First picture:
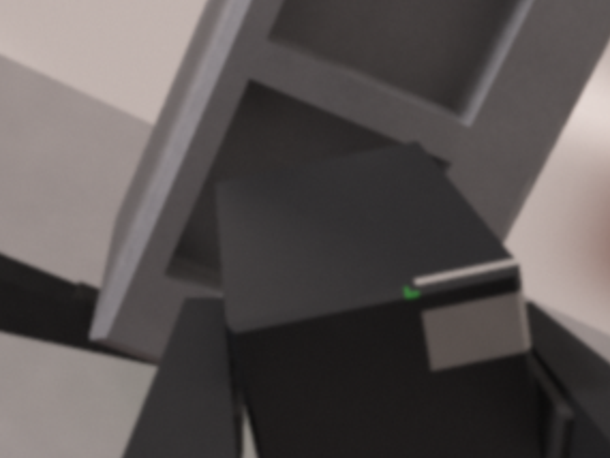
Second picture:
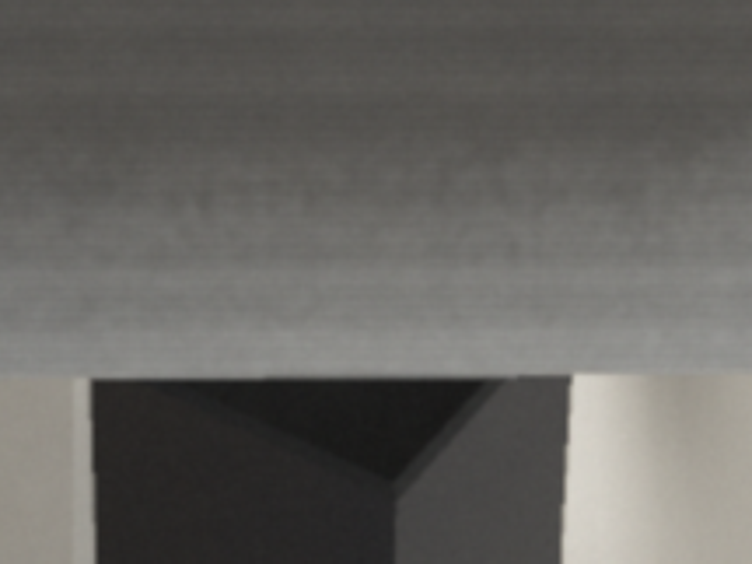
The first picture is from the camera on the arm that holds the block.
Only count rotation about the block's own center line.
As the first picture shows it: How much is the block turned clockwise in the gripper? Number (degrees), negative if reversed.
-13.3

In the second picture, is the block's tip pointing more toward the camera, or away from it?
Toward
